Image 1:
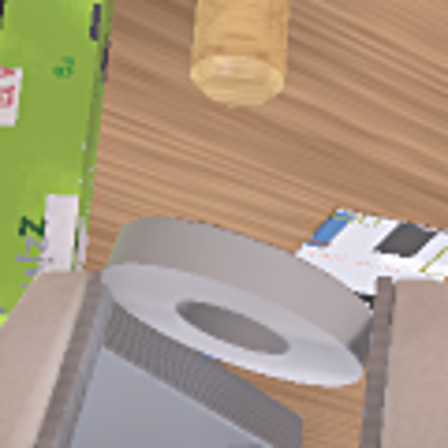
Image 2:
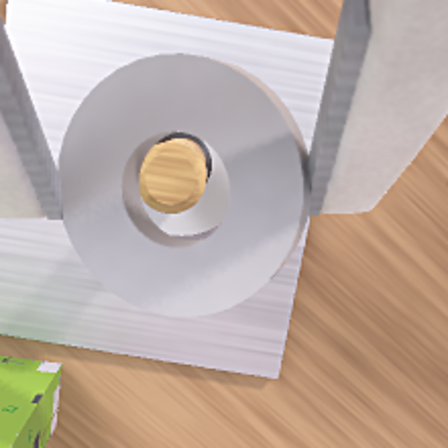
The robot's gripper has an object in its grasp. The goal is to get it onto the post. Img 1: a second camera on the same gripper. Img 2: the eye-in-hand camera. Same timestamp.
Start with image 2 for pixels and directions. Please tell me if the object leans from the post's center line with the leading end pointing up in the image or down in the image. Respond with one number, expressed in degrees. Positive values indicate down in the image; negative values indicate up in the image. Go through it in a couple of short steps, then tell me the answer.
Leading end at (189, 186)
10 mm back along its center line: (161, 194)
If it were straight, that would be at (188, 192)
The difference has a component of 2.6 px down in the image
At about 9.35 px/mm, that's 2.6 / 9.35 = 0.3 mm
Its tail end leans asin(0.3 / 10) = 2° that way, so its leading end points up in the image
=> -2

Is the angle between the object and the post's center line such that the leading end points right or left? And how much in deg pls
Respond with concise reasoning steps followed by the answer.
Leading end at (189, 186)
10 mm back along its center line: (161, 194)
If it were straight, that would be at (188, 192)
The difference has a component of 26.7 px left
At about 9.22 px/mm, that's 26.7 / 9.22 = 2.9 mm
Its tail end leans asin(2.9 / 10) = 17° that way, so its leading end points right
=> 17° right

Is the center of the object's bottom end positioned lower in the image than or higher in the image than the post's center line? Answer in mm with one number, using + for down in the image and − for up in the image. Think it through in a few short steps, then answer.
Leading end at (189, 186), post at (170, 178)
Gap along the axis ≈ 23.5 mm
Pushed straight on, it lands at (192, 175)
Its miss has a component of 3.1 px up in the image
Scale that way ≈ 6.94 px/mm
Offset = 3.1 / 6.94 = 0.4 mm
=> -0.4

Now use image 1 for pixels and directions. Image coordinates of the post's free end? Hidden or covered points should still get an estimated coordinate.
(236, 91)

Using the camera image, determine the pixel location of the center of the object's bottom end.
(250, 282)

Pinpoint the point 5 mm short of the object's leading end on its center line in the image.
(234, 323)

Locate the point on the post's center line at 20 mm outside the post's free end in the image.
(223, 253)

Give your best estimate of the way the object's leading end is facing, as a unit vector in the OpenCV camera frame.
[0.31, -0.90, 0.30]

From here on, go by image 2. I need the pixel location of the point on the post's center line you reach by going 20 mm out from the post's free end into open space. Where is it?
(163, 188)

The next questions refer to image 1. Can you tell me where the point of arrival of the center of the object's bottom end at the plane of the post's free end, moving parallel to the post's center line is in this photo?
(265, 90)
